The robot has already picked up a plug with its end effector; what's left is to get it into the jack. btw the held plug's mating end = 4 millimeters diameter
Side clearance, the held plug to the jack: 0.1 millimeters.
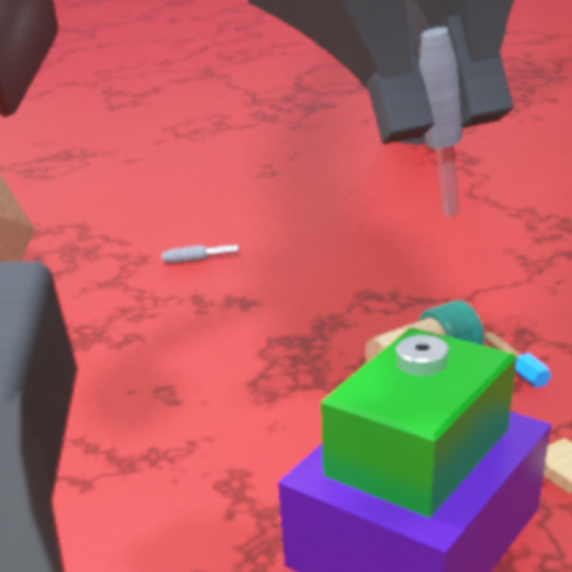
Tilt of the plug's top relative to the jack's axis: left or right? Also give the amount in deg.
left, 8 degrees
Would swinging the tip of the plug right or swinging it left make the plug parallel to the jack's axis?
left
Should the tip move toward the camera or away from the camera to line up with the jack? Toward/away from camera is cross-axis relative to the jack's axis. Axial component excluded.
away
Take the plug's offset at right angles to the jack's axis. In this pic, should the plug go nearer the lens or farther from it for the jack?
Farther
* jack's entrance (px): [422, 347]
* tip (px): [451, 214]
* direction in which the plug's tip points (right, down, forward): [0.26, 0.75, 0.61]
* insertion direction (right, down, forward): [0.11, 0.80, 0.59]
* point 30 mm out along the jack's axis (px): [427, 245]
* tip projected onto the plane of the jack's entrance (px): [441, 365]
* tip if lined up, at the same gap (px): [429, 200]
